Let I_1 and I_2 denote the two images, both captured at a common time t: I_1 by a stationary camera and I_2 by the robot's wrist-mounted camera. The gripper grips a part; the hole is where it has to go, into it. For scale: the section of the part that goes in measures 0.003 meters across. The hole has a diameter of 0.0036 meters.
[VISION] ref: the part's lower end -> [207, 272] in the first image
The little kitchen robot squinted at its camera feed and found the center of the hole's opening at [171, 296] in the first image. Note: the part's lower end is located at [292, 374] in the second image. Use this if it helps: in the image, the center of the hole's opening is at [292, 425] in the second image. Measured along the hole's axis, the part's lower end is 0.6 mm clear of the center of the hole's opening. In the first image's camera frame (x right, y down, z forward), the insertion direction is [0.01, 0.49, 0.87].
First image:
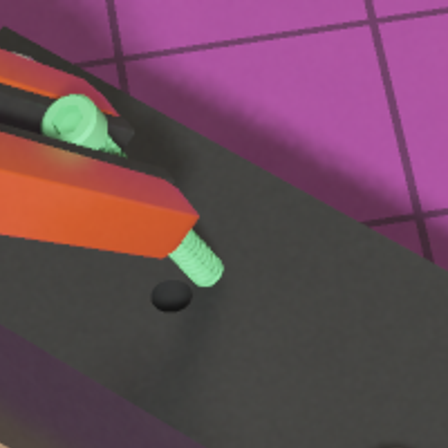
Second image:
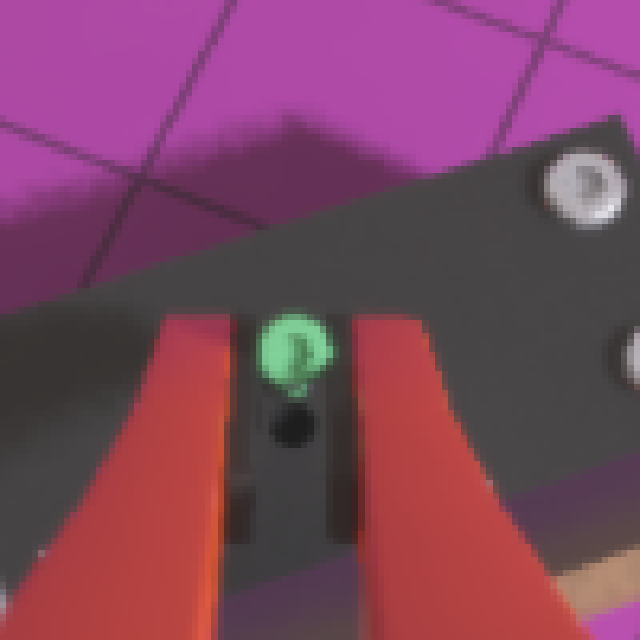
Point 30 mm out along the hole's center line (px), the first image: [125, 44]
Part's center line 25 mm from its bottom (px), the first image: [75, 128]
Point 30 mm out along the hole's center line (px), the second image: [296, 239]
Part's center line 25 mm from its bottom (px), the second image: [292, 353]
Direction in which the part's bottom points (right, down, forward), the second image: [-0.01, 0.18, 0.98]
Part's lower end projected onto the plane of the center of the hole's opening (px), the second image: [292, 378]
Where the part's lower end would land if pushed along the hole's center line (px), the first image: [208, 276]
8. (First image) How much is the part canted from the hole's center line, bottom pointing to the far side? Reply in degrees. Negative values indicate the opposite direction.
8
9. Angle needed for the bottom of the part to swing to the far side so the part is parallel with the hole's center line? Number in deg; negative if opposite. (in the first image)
-8
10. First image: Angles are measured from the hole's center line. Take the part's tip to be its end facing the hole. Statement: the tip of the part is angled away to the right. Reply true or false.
true
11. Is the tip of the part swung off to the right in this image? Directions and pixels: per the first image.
Yes.
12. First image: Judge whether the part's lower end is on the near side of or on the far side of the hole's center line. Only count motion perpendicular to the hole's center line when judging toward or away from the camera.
Far side
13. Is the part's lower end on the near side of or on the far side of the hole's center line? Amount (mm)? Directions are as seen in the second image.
Far side, 3.7 mm
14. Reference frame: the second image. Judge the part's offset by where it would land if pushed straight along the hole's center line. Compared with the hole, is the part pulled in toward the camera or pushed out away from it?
Pushed out
